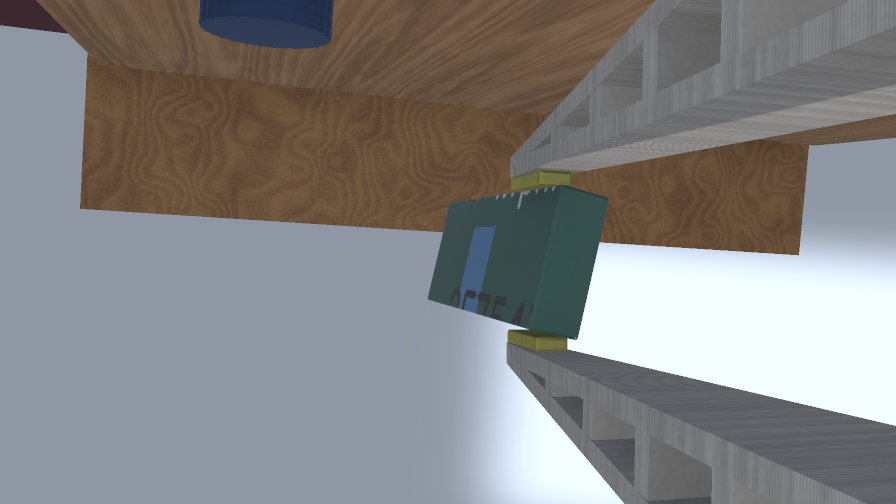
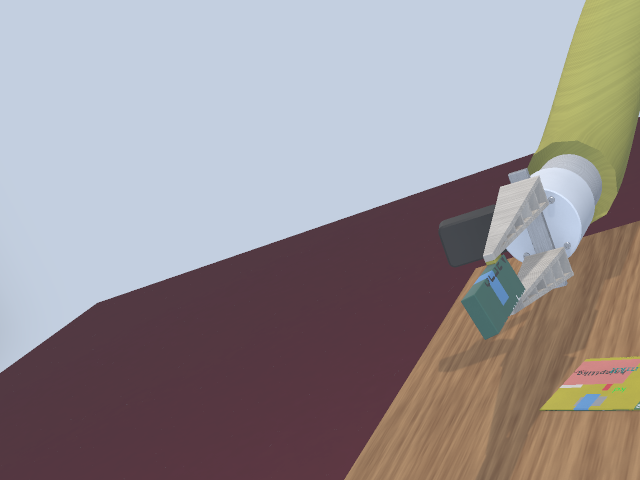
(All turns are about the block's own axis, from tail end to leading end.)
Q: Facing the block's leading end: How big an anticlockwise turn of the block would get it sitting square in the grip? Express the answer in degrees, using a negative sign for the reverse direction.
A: -12
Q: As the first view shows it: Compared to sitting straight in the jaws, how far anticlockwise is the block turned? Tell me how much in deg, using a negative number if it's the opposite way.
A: -12
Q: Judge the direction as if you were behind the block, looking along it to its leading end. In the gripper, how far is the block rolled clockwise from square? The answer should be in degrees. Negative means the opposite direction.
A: 12
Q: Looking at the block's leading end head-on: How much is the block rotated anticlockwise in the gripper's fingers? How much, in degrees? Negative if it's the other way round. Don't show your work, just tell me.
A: 12
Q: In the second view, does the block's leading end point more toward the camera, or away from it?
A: toward
